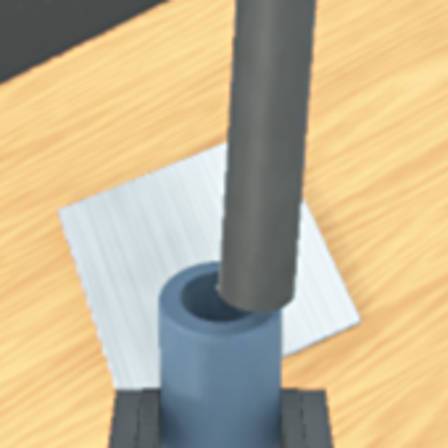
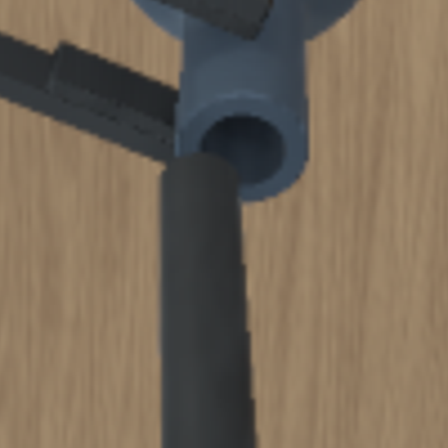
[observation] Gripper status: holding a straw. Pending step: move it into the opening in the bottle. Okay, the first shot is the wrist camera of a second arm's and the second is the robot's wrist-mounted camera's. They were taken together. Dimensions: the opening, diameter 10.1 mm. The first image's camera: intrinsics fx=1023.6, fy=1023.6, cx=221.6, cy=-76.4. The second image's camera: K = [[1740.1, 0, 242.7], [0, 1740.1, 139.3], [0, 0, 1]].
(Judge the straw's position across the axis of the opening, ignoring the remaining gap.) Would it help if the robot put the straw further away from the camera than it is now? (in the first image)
Yes

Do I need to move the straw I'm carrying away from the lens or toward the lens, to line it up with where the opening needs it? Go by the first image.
I need to move it away from the lens.

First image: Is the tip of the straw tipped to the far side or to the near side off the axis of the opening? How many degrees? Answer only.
5° to the near side

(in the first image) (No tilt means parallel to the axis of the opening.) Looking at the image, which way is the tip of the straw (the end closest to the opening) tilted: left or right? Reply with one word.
left

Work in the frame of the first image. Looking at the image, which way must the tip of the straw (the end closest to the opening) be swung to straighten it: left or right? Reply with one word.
right

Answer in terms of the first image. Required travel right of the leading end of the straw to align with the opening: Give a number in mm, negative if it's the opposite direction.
-4
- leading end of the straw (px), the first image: [256, 290]
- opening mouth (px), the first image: [220, 296]
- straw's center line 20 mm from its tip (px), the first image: [267, 133]
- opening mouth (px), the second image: [242, 151]
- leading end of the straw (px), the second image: [198, 184]
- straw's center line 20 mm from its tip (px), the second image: [203, 307]
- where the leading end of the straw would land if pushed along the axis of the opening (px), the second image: [199, 167]
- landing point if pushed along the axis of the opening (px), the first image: [256, 313]
